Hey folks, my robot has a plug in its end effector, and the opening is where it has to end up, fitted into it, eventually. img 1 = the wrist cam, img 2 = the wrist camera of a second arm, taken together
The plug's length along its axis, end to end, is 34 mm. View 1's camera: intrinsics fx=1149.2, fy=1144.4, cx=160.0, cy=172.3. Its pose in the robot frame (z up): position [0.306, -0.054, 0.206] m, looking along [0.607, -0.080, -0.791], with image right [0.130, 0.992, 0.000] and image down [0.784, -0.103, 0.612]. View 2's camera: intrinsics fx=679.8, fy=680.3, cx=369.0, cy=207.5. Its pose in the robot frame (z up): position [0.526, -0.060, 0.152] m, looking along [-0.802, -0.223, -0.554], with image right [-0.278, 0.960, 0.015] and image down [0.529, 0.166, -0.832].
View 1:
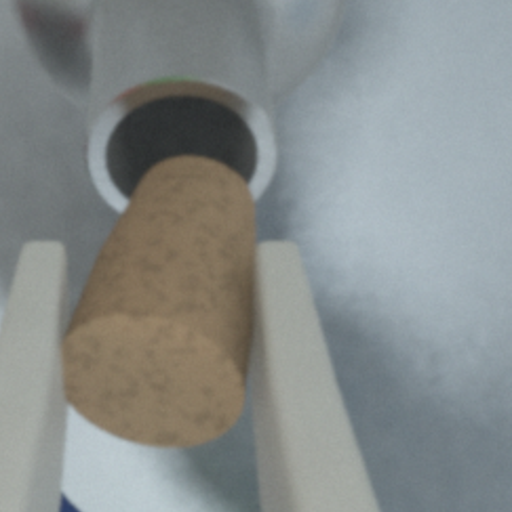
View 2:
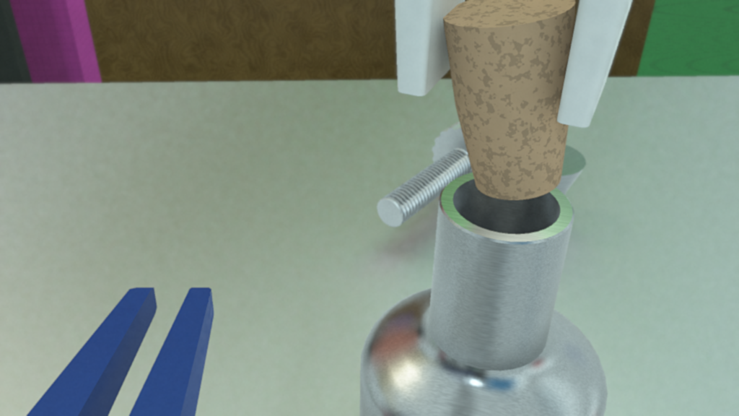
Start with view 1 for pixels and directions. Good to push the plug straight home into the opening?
No. Tilt the plug's back end 10.8° to the right, pivoting on its tip. Shift the plug 1.8 mm to the left and 2.3 mm nearer to the camera. Then push it straight in.
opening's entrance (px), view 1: (181, 158)
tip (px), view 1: (195, 204)
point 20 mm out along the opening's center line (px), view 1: (183, 251)
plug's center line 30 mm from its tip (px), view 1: (154, 360)
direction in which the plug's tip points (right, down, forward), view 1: [0.19, -0.60, 0.78]
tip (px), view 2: (517, 179)
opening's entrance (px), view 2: (506, 203)
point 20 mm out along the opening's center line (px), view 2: (519, 115)
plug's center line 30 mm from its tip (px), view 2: (508, 29)
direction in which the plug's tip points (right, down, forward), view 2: [0.16, 0.86, 0.49]
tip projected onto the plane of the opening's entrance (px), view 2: (512, 210)
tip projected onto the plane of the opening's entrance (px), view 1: (194, 171)
